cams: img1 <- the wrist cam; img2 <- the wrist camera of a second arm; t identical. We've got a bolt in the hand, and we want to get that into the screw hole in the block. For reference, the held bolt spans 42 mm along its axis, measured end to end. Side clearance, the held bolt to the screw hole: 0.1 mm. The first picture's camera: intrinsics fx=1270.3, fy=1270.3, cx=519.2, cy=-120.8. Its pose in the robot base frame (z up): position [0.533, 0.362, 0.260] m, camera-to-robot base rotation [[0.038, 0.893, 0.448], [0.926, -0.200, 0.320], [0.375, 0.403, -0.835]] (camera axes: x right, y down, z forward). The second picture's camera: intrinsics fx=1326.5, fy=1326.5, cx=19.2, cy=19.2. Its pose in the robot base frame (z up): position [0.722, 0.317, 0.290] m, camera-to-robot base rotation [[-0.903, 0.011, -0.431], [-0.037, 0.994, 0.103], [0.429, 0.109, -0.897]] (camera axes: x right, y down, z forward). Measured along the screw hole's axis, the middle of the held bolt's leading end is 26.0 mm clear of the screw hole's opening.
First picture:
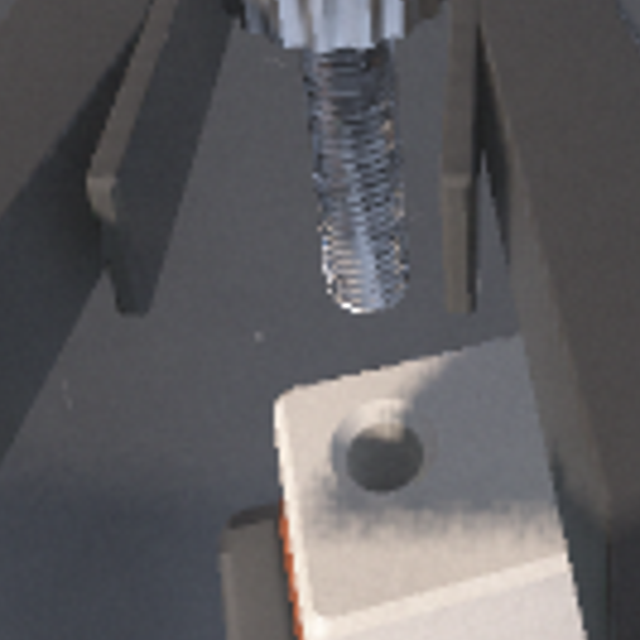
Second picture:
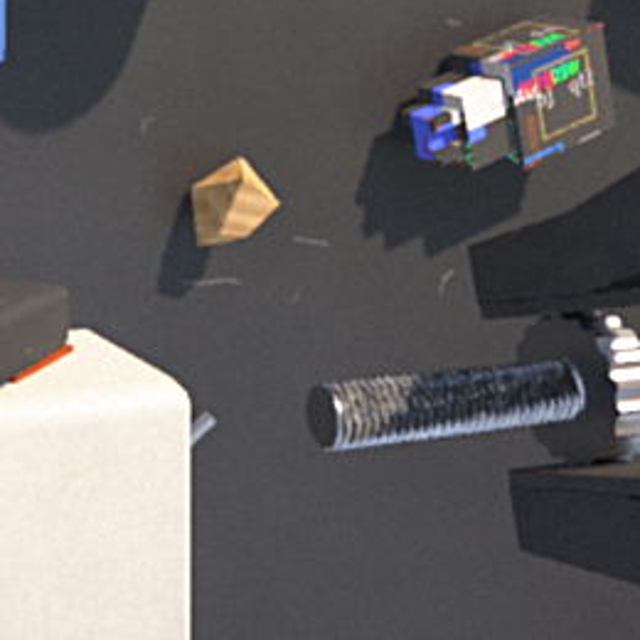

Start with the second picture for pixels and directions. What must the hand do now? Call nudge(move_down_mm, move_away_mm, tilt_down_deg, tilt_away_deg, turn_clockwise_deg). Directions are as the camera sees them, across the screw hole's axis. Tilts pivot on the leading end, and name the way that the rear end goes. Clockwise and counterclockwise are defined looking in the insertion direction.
nudge(0.0, 0.0, 0, 0, 0)
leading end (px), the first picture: x=368, y=281
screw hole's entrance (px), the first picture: x=384, y=446
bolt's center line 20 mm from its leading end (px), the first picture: x=354, y=125
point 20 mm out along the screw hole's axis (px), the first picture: x=372, y=322
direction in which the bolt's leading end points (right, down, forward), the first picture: [0.00, 0.85, 0.53]
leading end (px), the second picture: x=322, y=417
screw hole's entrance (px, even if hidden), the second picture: x=124, y=441
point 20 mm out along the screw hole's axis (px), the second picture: x=278, y=423
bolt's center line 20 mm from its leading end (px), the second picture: x=460, y=401
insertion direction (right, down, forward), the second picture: [-0.94, 0.00, -0.34]
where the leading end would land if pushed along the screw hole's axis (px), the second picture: x=123, y=440
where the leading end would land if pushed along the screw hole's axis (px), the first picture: x=383, y=446
